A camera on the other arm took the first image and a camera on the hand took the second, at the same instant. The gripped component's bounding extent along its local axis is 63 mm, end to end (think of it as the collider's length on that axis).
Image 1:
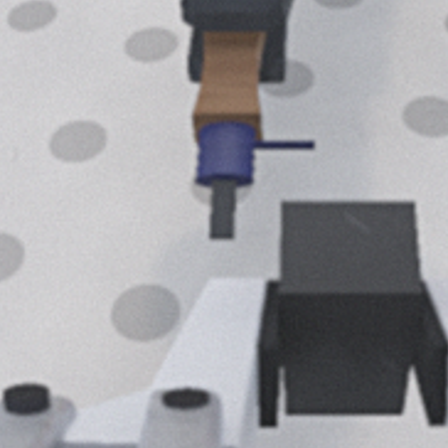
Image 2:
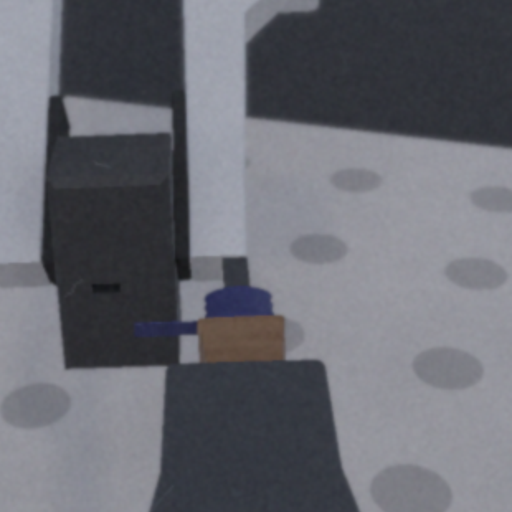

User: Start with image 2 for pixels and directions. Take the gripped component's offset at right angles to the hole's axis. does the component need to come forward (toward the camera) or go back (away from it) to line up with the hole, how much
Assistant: back, 7.1 mm
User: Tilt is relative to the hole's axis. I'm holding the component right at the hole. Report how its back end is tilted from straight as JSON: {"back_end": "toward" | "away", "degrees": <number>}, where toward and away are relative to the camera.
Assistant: {"back_end": "toward", "degrees": 1.6}
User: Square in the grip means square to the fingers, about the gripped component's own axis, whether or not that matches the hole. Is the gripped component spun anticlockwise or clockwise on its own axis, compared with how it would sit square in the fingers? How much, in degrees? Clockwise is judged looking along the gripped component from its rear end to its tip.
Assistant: 0.0°
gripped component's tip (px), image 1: (221, 238)
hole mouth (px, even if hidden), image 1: (353, 272)
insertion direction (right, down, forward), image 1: [0.02, 0.76, -0.65]
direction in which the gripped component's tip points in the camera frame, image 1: [0.03, 0.77, -0.63]
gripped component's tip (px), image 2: (234, 260)
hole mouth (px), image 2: (106, 288)
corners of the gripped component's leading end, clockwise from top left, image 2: (221, 257), (247, 256), (247, 263), (222, 264)
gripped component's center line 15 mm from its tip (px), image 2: (239, 314)
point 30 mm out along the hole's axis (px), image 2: (88, 415)
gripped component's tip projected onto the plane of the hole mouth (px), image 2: (234, 252)
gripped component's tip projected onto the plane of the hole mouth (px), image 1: (220, 250)
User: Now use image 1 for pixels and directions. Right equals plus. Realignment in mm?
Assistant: 19.4 mm
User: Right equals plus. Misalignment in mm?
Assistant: -19.4 mm
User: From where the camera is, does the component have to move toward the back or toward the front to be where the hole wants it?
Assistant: back
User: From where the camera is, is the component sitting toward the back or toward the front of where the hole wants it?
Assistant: front
